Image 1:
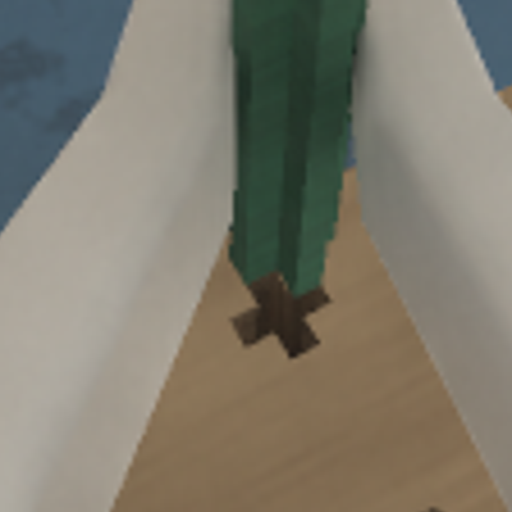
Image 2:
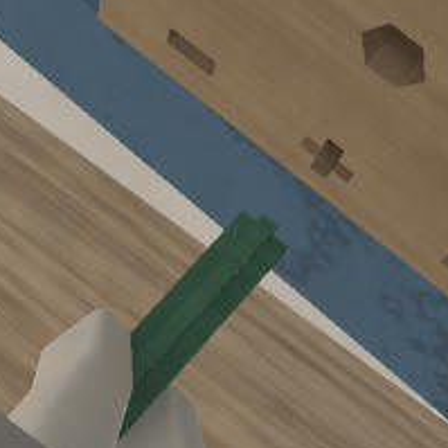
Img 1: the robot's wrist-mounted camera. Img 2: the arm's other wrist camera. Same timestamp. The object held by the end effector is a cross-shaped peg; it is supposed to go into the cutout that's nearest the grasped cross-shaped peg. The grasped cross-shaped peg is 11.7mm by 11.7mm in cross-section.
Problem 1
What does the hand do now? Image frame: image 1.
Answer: It's lined up and straight, so push it straight in.
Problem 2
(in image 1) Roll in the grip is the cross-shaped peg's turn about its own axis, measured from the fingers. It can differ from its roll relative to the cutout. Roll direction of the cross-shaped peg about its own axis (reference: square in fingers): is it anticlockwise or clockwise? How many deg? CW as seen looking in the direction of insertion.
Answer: 29.5 degrees anticlockwise
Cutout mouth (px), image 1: x=280, y=310
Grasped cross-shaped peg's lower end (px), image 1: x=282, y=249
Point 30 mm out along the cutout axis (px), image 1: x=286, y=219
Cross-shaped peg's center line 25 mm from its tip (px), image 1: x=288, y=159
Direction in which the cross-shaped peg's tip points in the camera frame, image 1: [0.01, 0.44, 0.90]
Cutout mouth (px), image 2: x=326, y=159
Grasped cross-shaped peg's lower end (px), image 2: x=263, y=232
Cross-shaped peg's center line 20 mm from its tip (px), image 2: x=199, y=303
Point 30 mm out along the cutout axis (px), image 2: x=235, y=263
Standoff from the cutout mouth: 21 mm
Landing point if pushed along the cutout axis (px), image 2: x=327, y=160
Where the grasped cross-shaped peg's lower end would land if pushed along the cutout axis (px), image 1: x=278, y=310
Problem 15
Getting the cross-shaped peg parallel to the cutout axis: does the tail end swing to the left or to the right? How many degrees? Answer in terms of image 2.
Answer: 0.4 degrees right
